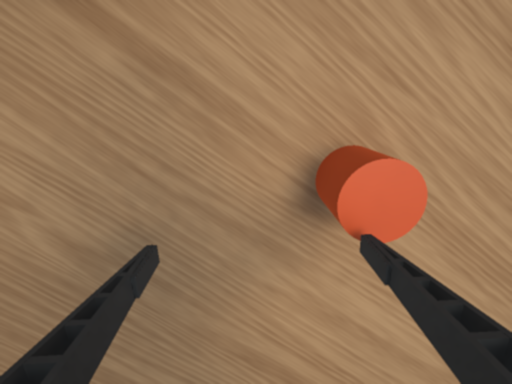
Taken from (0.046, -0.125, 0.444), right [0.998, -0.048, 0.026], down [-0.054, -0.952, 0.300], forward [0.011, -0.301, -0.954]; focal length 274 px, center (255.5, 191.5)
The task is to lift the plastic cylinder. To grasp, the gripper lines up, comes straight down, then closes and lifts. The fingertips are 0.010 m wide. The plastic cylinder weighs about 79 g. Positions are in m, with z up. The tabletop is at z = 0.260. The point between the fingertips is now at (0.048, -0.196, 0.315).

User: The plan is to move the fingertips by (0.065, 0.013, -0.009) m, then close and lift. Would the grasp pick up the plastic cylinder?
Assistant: Yes.
